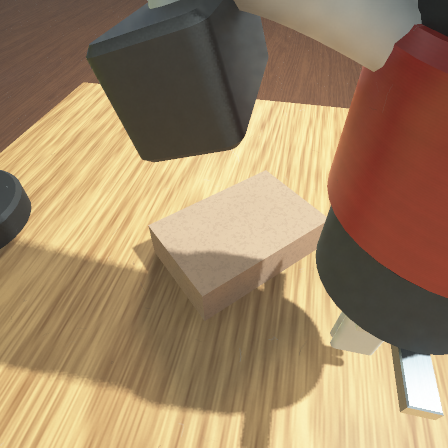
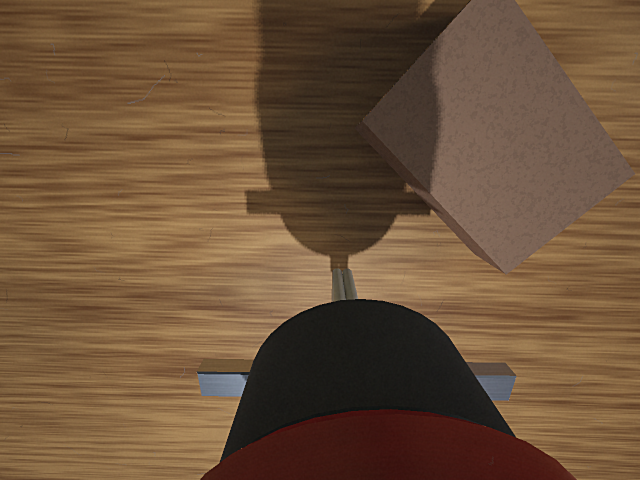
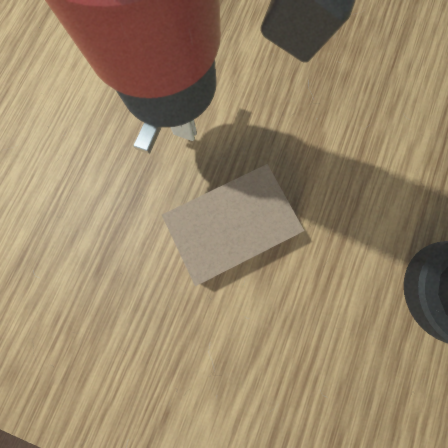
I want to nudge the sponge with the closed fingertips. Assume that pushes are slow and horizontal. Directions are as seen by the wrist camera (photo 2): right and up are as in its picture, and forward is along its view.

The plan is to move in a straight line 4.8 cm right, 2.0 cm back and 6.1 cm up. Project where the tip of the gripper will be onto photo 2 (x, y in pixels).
(451, 158)

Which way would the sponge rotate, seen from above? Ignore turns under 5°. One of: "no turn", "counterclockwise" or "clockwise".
clockwise

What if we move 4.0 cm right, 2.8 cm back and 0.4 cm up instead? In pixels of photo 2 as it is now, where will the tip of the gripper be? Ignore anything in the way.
(442, 287)

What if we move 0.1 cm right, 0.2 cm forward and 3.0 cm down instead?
(343, 340)

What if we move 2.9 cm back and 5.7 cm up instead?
(347, 159)

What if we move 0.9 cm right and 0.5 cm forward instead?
(356, 284)

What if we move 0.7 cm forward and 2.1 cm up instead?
(340, 245)
